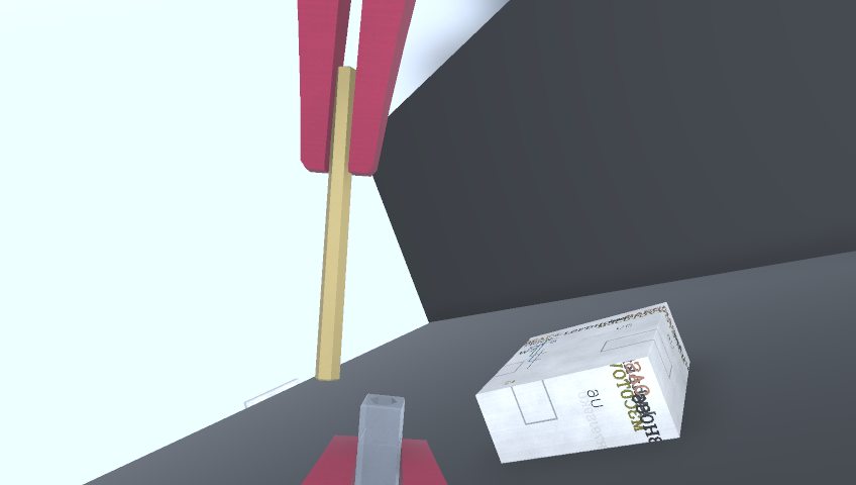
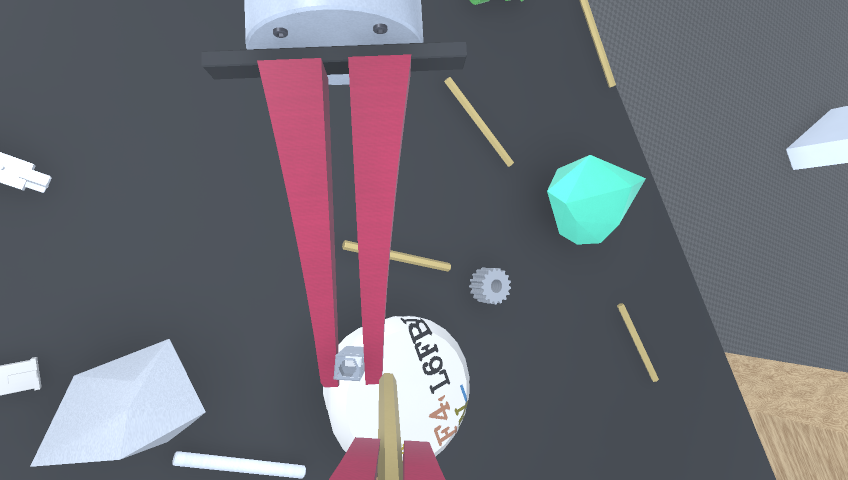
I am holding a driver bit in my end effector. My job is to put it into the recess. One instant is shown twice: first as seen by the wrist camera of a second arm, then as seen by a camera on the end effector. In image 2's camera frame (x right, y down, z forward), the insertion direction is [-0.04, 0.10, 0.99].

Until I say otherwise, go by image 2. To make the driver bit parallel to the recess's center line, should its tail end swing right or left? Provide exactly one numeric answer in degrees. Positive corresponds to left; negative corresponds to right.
2
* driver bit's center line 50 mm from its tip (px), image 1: (340, 167)
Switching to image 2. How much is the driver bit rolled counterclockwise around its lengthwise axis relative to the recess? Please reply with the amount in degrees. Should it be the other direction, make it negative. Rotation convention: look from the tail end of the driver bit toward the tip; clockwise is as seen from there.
0
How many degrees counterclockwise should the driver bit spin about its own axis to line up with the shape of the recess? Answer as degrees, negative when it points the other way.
0
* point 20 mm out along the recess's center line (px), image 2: (340, 377)
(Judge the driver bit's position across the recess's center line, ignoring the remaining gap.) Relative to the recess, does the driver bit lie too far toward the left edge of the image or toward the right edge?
It lies too far toward the right edge.
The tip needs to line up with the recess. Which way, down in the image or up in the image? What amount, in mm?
up, 3.5 mm
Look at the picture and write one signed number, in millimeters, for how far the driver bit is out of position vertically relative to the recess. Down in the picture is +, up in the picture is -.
+3.5 mm
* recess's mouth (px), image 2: (347, 368)
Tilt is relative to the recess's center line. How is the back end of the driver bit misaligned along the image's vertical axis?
Tilted down
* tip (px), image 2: (387, 380)
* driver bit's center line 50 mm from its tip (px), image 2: (389, 451)
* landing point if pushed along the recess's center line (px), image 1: (326, 390)
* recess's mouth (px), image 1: (383, 400)
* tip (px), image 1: (327, 379)
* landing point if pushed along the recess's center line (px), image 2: (387, 378)
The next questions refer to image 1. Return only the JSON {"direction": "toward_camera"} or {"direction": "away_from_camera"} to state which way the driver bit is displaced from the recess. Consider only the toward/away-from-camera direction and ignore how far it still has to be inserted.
{"direction": "away_from_camera"}
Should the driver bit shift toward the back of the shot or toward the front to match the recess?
Toward the front
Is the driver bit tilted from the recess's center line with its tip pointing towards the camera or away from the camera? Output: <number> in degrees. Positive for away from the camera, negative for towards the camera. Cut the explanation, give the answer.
-11
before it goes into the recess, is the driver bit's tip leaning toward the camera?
yes
